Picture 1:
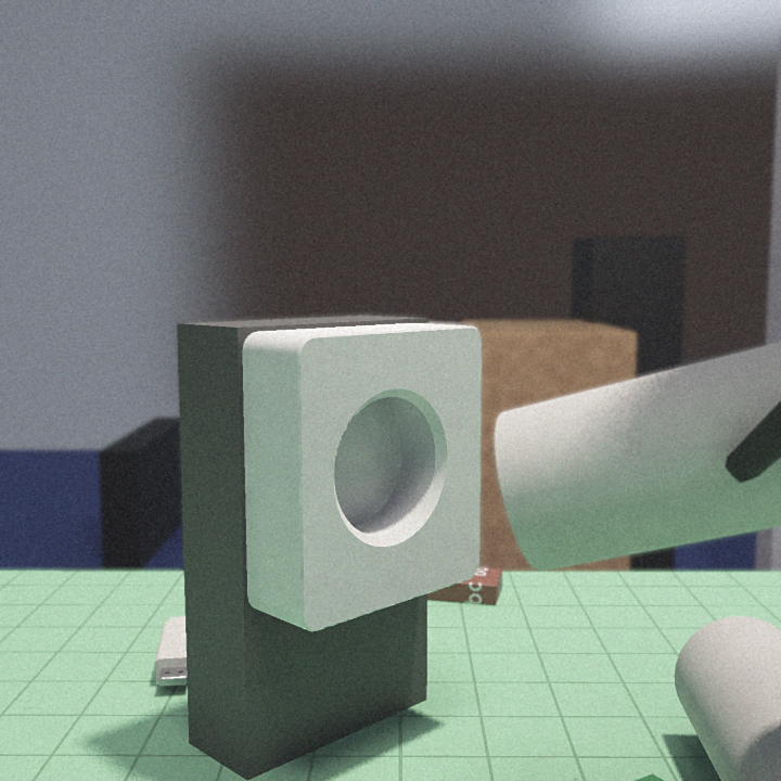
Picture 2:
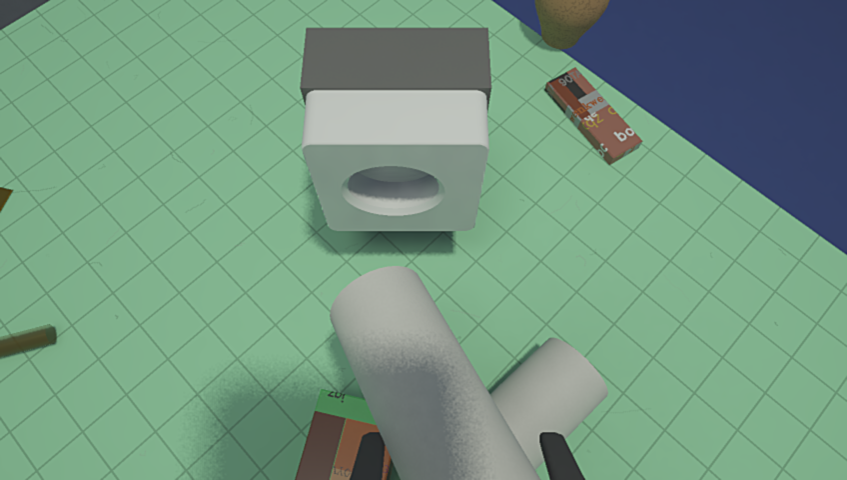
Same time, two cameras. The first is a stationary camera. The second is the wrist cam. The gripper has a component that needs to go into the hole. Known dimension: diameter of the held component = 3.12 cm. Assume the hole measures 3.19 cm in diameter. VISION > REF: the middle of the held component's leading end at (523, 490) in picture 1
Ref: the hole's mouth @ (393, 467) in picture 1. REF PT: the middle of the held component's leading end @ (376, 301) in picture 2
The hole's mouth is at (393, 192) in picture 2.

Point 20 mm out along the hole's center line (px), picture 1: (460, 481)
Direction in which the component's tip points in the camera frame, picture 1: [-0.90, 0.25, 0.35]
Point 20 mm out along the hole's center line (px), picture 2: (392, 245)
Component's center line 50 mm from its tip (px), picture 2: (448, 439)
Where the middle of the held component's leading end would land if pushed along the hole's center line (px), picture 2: (380, 189)
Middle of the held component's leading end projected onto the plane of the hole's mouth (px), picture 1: (379, 461)
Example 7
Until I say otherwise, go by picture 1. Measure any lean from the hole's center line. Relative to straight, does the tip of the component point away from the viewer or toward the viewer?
toward
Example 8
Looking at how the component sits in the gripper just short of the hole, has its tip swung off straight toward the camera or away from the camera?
Its tip has swung 21.1° toward the camera.
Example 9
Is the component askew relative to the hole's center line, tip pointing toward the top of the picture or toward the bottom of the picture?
Down
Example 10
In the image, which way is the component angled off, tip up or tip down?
Tip down
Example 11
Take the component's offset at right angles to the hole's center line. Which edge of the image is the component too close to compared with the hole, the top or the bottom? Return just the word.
top
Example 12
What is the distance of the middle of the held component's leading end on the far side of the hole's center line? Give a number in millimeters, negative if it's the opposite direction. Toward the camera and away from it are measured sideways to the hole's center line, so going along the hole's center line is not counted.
-4.7
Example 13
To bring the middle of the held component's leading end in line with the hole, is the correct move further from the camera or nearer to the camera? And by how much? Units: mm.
Further, 4.7 mm
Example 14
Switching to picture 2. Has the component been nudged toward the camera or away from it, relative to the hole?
Toward it
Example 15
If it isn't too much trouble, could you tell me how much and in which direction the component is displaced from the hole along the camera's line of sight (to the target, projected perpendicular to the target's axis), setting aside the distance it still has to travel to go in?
1.7 mm toward the camera
